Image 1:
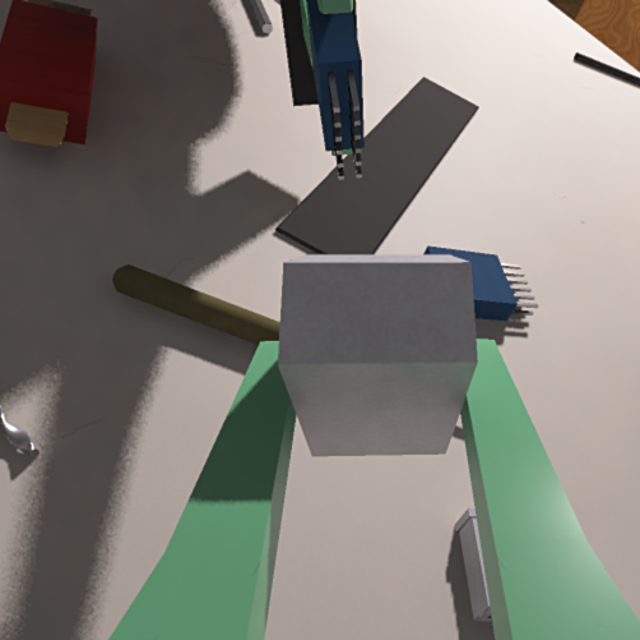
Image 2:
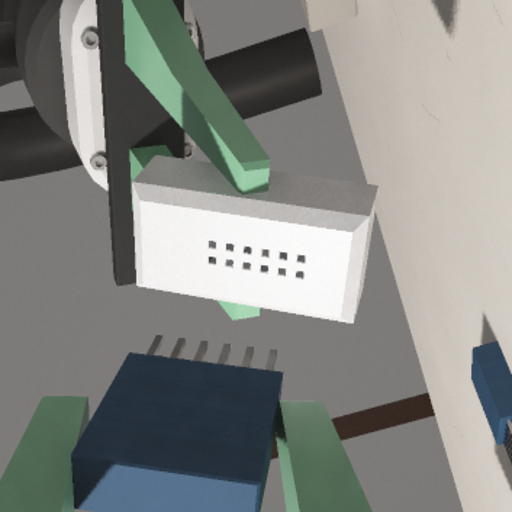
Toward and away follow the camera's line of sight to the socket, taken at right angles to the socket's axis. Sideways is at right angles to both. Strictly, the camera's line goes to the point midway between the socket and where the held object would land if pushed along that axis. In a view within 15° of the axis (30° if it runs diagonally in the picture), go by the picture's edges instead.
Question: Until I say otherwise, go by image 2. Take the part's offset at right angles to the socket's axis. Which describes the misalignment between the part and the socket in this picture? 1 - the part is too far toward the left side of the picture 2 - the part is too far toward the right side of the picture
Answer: 2
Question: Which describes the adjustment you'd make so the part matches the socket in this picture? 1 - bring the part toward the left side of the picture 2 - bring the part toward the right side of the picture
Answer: 1
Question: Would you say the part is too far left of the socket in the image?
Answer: No
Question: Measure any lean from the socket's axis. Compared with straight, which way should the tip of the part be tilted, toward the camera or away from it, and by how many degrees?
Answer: Toward the camera, 10°
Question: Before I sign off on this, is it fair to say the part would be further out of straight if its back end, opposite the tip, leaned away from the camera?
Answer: No
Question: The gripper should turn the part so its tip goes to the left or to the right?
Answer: So the tip goes to the right.
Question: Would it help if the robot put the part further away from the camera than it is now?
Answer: Yes
